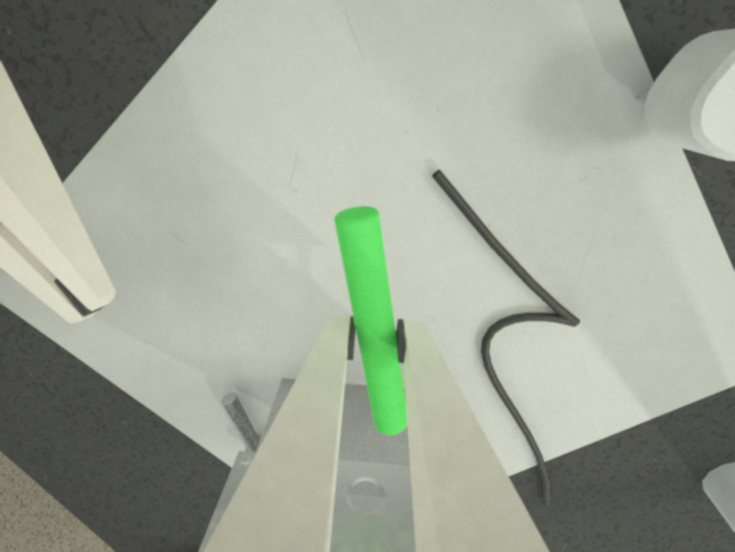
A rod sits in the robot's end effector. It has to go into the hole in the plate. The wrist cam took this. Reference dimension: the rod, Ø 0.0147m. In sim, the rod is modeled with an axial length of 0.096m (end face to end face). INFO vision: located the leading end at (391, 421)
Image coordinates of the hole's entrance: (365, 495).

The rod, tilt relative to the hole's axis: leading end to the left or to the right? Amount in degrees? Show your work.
Leading end at (391, 421)
50 mm back along its center line: (375, 328)
If it were straight, that would be at (403, 328)
The difference has a component of 27.7 px to the left
At about 2.67 px/mm, that's 27.7 / 2.67 = 10.4 mm
Its back end leans asin(10.4 / 50) = 12° that way, so its leading end points to the right
So: Right, 12°

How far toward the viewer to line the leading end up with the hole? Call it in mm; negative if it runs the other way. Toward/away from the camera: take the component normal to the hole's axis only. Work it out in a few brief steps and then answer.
Leading end at (391, 421), hole at (365, 495)
Gap along the axis ≈ 46.4 mm
Pushed straight in, it lands at (382, 487)
Its miss has a component of 10.2 px away from the viewer
Scale that way ≈ 1.99 px/mm
Offset = 10.2 / 1.99 = 5.1 mm
So: 5.1

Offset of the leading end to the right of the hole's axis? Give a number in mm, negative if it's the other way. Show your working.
Leading end at (391, 421), hole at (365, 495)
Gap along the axis ≈ 46.4 mm
Pushed straight in, it lands at (382, 487)
Its miss has a component of 15.9 px to the right
Scale that way ≈ 2.06 px/mm
Offset = 15.9 / 2.06 = 7.7 mm
So: 7.7
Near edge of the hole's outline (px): (363, 511)
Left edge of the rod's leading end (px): (376, 421)
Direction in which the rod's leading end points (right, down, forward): [0.14, 0.88, 0.46]
